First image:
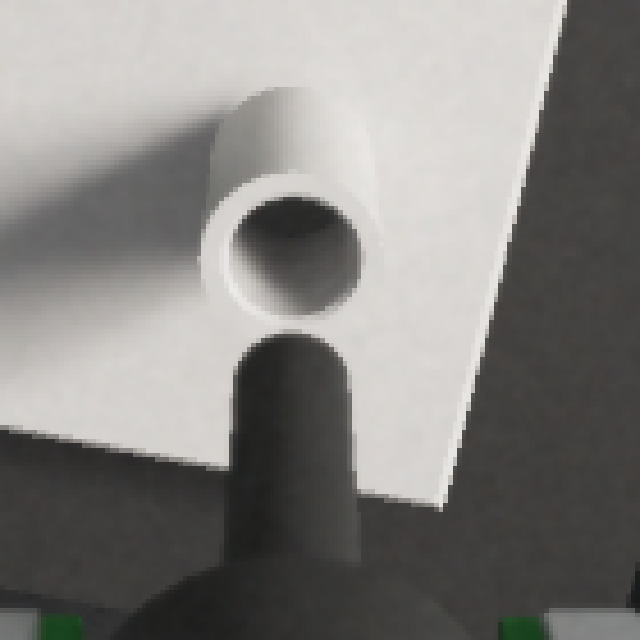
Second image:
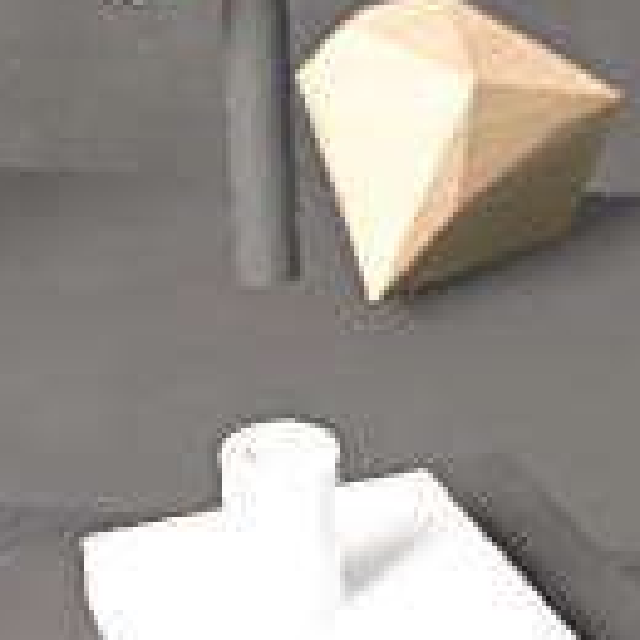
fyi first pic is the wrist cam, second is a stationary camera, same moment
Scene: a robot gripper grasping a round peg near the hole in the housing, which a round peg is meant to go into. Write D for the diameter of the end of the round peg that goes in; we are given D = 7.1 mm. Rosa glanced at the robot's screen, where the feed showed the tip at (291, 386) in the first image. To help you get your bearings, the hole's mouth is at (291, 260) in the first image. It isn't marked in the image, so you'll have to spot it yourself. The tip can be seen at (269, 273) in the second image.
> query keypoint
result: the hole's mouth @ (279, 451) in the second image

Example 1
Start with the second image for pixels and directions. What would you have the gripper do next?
It's lined up and straight, so guide it straight in.
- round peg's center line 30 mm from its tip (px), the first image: (291, 629)
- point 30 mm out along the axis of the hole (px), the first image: (291, 440)
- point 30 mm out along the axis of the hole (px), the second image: (266, 208)
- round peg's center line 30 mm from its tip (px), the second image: (255, 12)
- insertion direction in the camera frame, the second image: [0.08, 0.92, 0.39]
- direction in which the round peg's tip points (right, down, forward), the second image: [0.08, 0.92, 0.39]
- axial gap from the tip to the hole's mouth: 22.2 mm
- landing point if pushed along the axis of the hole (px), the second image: (279, 451)
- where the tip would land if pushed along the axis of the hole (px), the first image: (291, 260)
